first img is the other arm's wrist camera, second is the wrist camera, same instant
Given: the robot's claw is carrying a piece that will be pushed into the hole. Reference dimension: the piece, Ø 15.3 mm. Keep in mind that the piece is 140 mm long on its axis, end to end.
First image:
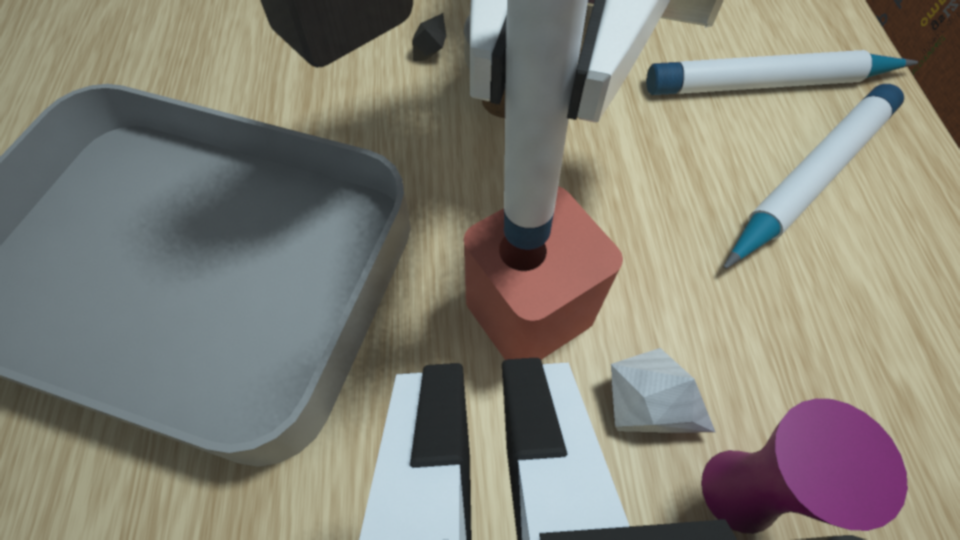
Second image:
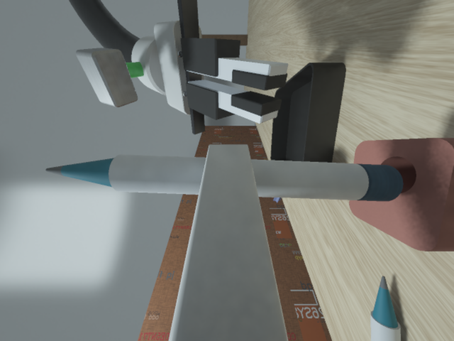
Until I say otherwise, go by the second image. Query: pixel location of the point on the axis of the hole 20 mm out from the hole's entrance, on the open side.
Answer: (348, 174)

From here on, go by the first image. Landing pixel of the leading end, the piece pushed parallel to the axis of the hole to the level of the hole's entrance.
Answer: (525, 240)

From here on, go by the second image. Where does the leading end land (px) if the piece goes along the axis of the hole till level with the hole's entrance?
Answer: (399, 183)

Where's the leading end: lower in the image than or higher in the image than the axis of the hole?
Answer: Lower

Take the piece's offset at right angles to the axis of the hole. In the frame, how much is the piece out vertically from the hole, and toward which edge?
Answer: 3 mm, toward the bottom edge

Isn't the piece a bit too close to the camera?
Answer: Yes

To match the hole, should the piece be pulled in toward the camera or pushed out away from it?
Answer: Pushed out

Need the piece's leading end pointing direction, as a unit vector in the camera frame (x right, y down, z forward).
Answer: [1.00, 0.04, 0.01]

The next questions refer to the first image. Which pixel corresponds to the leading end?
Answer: (527, 230)

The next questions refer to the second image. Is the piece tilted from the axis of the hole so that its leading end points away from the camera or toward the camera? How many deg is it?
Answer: 1 deg away

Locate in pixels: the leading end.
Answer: (385, 183)

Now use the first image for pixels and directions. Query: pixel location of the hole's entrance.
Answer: (522, 250)

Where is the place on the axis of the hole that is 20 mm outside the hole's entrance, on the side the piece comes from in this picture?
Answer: (527, 216)

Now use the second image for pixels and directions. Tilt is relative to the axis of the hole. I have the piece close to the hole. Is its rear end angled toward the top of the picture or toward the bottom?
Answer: Top

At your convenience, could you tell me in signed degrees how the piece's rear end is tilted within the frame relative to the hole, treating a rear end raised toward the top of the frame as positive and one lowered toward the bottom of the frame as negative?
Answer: +2°

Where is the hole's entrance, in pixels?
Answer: (394, 174)
